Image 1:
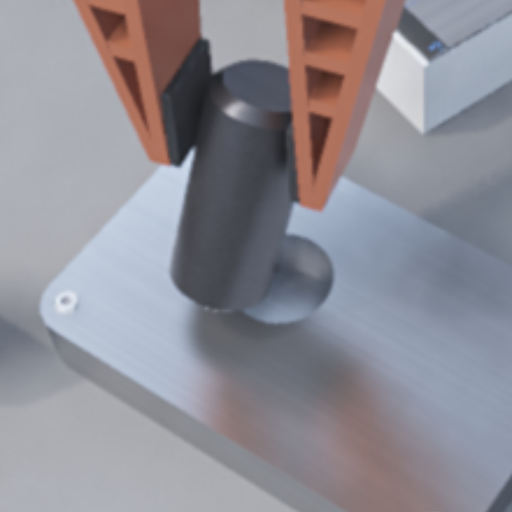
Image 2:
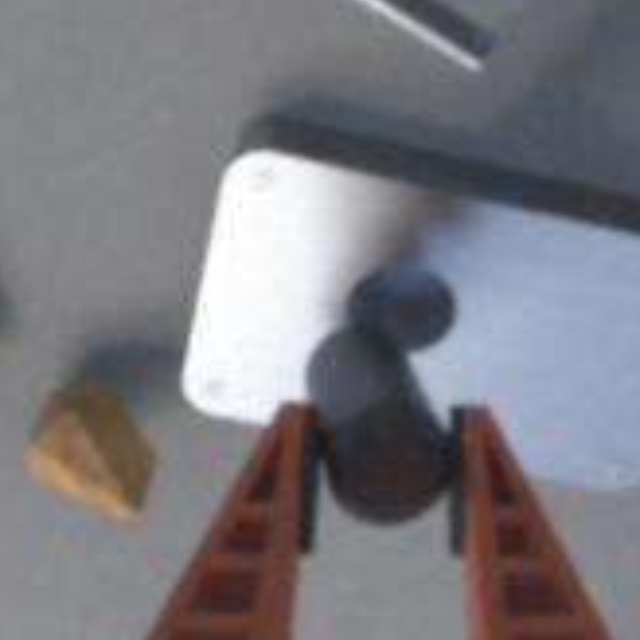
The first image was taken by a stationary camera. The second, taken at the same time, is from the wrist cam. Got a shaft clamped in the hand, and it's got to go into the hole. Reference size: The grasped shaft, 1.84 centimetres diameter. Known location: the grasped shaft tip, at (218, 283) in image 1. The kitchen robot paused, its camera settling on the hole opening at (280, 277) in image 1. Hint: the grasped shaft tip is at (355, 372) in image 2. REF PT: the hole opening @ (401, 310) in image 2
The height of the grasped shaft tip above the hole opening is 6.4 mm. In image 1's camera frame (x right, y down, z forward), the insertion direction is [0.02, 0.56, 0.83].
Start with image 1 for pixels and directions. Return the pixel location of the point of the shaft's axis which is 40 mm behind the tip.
(264, 98)
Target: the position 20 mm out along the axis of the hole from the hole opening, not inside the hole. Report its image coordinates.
(271, 213)
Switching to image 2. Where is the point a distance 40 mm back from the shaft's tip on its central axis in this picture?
(389, 462)
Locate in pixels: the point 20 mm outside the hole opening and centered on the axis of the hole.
(401, 385)
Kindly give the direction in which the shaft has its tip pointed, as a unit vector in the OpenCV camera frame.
[-0.15, -0.15, 0.98]
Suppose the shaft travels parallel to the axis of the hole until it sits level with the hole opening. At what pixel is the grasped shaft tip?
(356, 349)
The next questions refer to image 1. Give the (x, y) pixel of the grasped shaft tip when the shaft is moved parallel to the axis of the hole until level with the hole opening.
(222, 302)
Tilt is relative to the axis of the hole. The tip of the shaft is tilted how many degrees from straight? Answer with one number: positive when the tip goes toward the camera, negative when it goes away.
+13.9°
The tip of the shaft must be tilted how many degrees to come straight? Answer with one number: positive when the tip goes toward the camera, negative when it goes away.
-13.9°
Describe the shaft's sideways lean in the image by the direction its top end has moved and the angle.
Right, 18.6°
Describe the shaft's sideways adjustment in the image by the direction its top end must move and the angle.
Left, 18.6°
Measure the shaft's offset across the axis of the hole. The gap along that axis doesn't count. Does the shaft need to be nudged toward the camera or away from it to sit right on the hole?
Away from it
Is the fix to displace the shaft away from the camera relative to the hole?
Yes
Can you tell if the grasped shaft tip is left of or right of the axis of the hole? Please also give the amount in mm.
left, 11 mm
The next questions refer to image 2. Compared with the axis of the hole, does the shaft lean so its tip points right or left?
left
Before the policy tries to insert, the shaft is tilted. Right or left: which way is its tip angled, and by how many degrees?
Left, 8.4 degrees
